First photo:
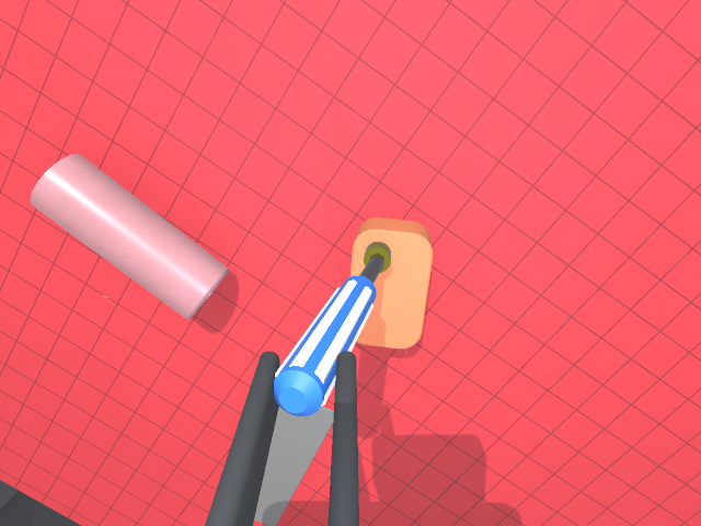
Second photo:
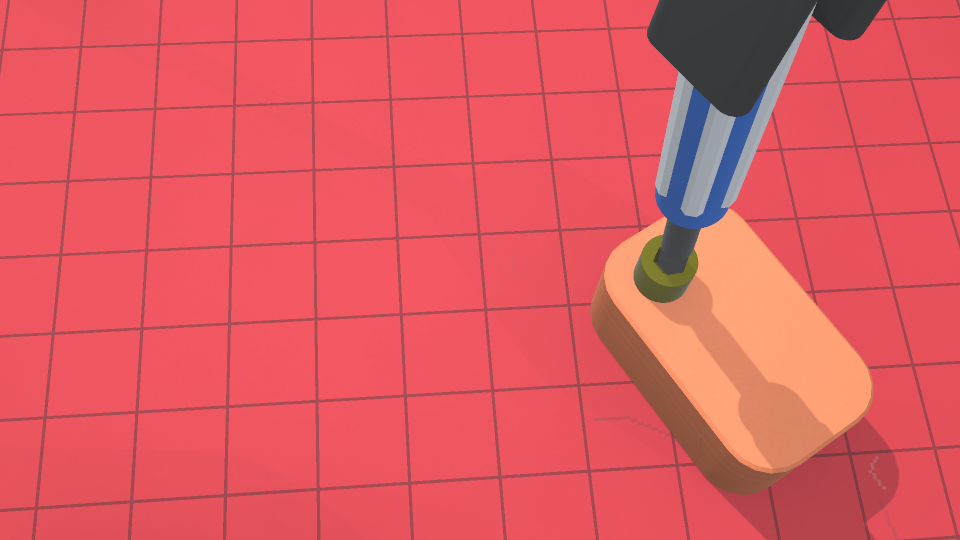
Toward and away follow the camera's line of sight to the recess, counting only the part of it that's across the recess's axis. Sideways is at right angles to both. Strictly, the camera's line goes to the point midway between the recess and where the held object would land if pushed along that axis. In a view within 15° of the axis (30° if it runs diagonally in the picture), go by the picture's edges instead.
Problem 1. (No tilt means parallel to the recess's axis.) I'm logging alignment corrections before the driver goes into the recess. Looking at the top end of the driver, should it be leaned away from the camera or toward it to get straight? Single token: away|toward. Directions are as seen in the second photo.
away
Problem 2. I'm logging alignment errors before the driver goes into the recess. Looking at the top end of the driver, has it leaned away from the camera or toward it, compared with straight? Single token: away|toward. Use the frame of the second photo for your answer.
toward
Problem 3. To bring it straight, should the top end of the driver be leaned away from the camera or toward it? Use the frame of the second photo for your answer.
Lean it 7 degrees away from the camera.
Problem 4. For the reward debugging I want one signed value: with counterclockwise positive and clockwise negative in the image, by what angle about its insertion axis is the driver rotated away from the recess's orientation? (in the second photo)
5°
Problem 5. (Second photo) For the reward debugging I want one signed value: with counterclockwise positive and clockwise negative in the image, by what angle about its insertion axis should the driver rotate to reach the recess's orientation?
-5°
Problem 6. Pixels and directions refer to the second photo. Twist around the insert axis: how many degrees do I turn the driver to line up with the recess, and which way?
5°, clockwise
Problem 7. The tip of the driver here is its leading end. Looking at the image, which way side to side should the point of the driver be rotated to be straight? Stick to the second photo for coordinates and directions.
Left
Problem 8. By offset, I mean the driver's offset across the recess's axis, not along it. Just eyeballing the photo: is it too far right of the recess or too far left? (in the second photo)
It's too far right.
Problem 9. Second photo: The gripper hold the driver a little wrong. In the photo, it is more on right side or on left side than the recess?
Right side
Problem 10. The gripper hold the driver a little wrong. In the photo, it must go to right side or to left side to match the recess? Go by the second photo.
Left side
